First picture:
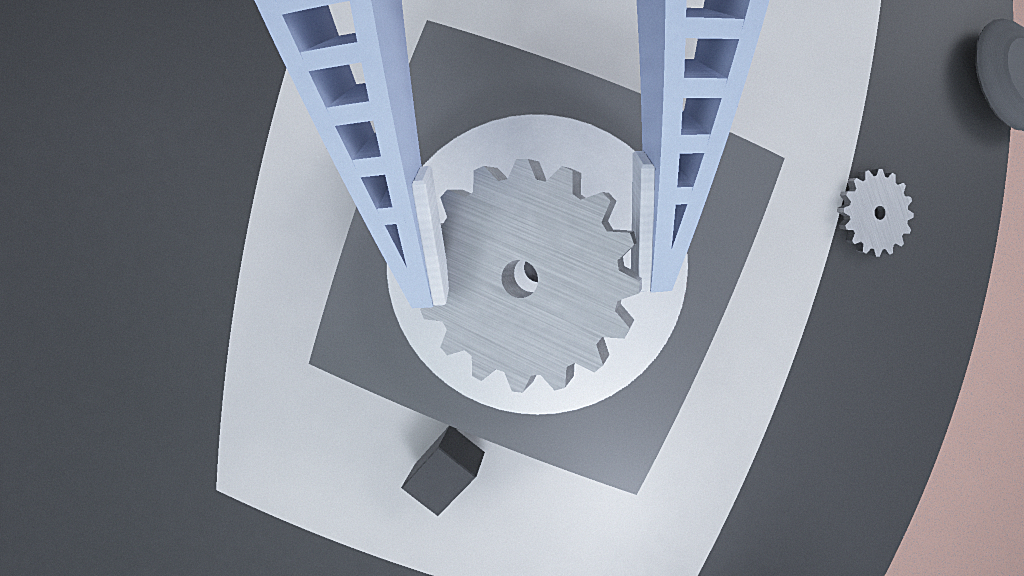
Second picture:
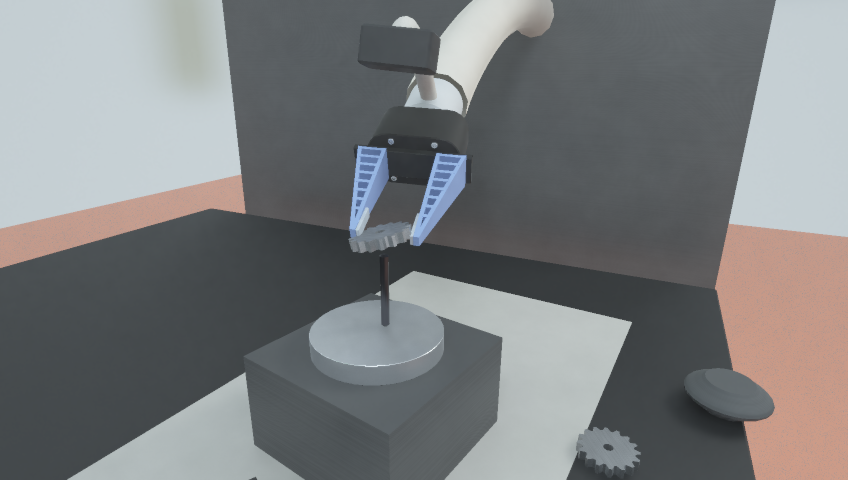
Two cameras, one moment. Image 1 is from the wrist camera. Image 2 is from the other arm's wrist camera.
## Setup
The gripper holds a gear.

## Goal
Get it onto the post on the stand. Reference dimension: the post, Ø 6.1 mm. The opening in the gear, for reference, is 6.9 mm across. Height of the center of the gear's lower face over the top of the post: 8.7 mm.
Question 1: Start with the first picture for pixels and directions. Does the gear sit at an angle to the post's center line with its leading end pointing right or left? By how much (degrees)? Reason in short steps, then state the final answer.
Leading end at (531, 274)
10 mm back along its center line: (514, 281)
If it were straight, that would be at (527, 281)
The difference has a component of 13.5 px left
At about 5.79 px/mm, that's 13.5 / 5.79 = 2.3 mm
Its rear end leans asin(2.3 / 10) = 13° that way, so its leading end points right
So: 13° right

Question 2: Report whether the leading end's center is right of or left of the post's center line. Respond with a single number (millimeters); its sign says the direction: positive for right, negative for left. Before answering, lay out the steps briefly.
Leading end at (531, 274), post at (538, 268)
Gap along the axis ≈ 8.7 mm
Pushed straight on, it lands at (534, 268)
Its miss has a component of 4.3 px left
Scale that way ≈ 4.89 px/mm
Offset = 4.3 / 4.89 = 0.9 mm
So: -0.9
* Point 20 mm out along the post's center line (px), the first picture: (532, 281)
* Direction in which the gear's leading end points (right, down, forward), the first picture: [0.33, -0.15, 0.93]
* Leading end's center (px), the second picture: (382, 241)
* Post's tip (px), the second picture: (384, 254)
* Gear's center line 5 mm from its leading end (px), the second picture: (380, 234)
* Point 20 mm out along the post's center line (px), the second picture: (383, 225)
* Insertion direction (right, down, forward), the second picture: [-0.01, 0.95, 0.32]
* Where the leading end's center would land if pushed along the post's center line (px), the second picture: (382, 253)

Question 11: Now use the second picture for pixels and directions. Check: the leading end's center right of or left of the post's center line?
Left

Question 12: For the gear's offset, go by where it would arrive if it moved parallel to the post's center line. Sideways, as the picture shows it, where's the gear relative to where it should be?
Too far left
